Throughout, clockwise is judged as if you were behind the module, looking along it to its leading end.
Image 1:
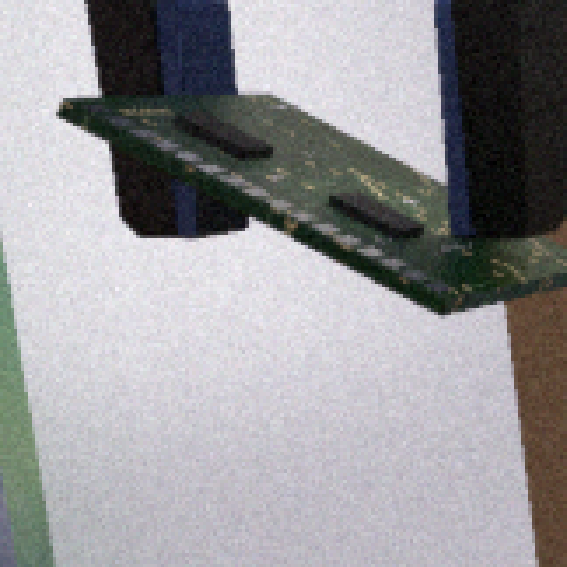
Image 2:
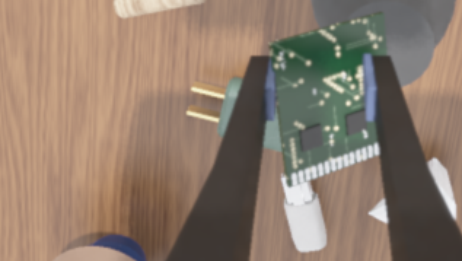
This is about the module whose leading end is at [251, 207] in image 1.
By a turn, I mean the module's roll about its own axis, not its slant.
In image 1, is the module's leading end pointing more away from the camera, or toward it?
toward
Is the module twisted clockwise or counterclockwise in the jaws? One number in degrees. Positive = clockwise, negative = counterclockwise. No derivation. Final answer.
-28
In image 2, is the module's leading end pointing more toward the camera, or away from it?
away
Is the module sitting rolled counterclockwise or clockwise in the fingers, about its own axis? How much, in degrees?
counterclockwise, 28 degrees
